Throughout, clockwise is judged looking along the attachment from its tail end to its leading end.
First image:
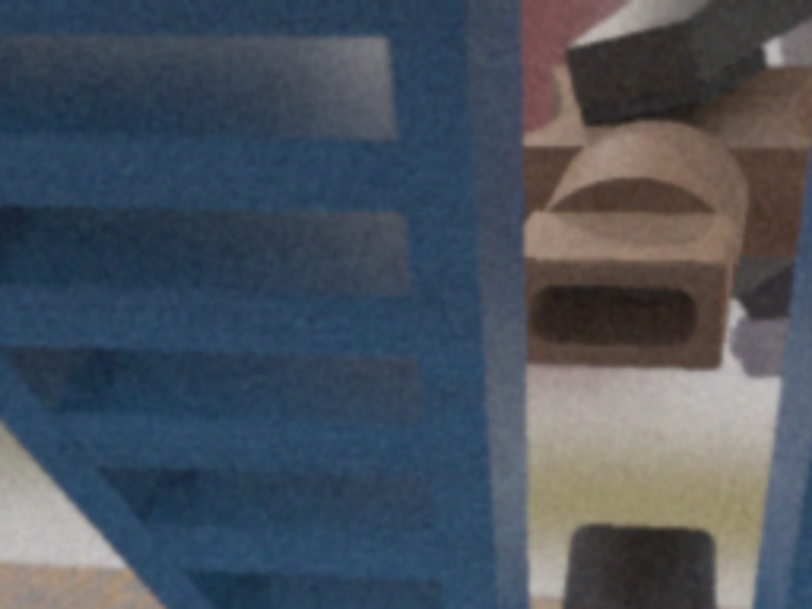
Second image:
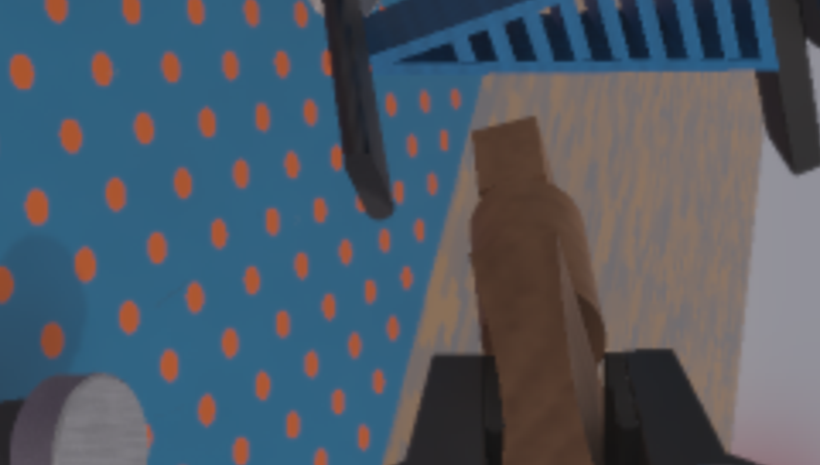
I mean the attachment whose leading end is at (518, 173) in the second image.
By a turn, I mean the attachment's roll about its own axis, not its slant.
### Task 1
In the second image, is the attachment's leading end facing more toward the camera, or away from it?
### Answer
away

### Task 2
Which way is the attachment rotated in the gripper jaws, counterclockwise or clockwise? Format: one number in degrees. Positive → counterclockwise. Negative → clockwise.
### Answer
13
